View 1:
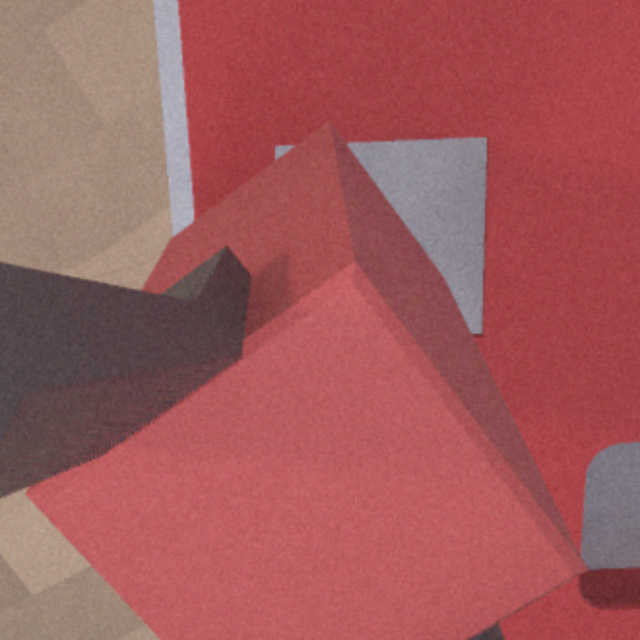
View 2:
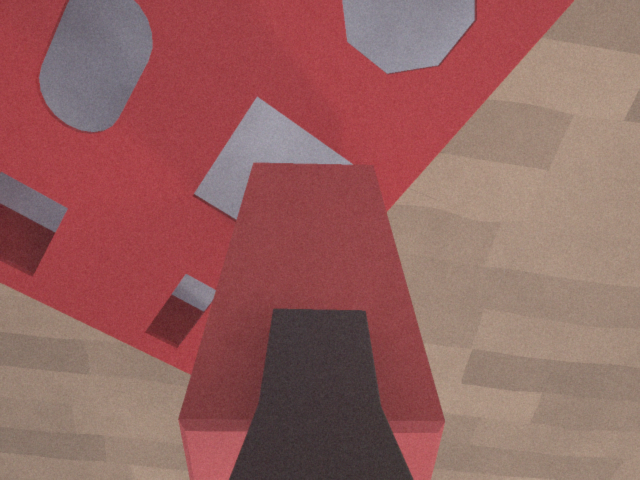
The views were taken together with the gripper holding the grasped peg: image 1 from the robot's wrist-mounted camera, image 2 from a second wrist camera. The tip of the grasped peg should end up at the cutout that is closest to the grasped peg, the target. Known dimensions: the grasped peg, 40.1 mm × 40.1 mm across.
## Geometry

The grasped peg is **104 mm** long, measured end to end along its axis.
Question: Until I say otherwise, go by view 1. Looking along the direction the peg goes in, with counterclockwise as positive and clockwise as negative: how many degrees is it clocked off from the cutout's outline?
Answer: 35°
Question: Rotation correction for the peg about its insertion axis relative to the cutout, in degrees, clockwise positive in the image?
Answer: +35
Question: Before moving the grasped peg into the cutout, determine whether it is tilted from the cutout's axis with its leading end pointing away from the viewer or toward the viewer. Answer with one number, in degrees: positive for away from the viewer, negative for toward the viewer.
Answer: 1
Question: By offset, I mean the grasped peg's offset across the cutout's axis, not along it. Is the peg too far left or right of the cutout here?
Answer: left
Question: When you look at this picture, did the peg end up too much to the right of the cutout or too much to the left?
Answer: left
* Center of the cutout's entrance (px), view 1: (382, 245)
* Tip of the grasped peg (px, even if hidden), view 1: (307, 256)
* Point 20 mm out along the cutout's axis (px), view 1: (393, 273)
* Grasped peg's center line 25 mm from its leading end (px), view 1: (308, 293)
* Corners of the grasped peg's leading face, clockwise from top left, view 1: (179, 238), (327, 127), (435, 274), (289, 375)
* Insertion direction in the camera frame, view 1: [-0.01, -0.32, 0.95]
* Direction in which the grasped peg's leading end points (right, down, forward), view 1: [0.02, -0.30, 0.95]
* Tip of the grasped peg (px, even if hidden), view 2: (312, 215)
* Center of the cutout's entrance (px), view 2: (276, 183)
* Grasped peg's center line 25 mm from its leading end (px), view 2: (312, 252)
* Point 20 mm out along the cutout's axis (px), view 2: (271, 207)
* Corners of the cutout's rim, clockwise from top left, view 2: (257, 96), (362, 171), (292, 256), (192, 196)
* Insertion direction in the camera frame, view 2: [0.00, -0.49, 0.87]
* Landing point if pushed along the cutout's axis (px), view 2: (312, 207)
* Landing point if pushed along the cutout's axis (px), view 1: (307, 248)
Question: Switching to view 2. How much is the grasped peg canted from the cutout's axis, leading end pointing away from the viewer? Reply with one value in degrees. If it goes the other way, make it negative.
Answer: -1
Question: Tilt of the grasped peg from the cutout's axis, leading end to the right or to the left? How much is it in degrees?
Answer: 1° left
